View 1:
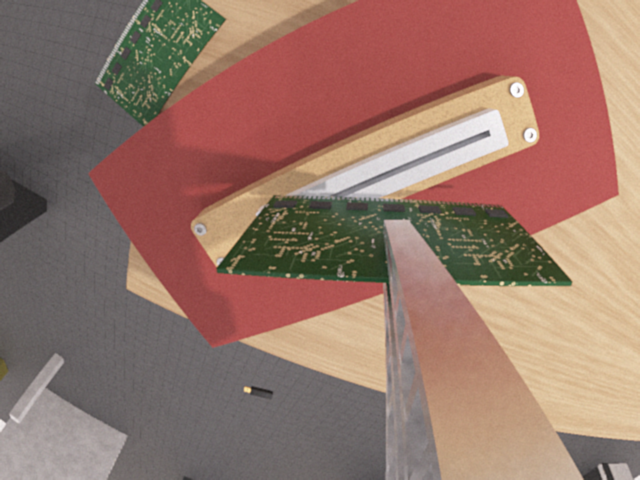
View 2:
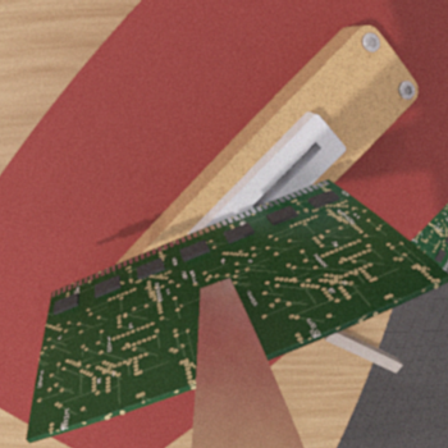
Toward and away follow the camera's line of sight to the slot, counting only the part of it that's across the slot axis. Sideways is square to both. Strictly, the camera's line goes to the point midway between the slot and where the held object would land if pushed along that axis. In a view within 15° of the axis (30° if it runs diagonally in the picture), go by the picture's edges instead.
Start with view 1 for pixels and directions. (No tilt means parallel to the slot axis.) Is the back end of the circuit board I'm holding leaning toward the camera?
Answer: Yes.

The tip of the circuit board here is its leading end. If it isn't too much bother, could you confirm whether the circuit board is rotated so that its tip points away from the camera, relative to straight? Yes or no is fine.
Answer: Yes

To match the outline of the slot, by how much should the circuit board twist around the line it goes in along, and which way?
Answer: Anticlockwise, 26°.

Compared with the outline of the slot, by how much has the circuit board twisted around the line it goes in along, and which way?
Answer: Clockwise, 26°.

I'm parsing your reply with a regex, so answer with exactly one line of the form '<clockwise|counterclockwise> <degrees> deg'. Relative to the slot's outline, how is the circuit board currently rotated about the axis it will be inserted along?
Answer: clockwise 26 deg

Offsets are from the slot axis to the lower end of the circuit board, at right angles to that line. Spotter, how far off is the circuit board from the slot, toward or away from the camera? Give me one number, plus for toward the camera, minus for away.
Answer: -10.1 mm

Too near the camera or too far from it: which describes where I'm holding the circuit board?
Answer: Too far from it.

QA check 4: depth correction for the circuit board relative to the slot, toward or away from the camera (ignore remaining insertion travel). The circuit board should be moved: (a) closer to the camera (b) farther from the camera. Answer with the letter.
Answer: a

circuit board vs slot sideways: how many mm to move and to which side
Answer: 1.3 mm, left

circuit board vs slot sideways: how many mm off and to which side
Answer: 1.3 mm, right

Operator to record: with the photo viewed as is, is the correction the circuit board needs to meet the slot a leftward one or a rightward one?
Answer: Leftward
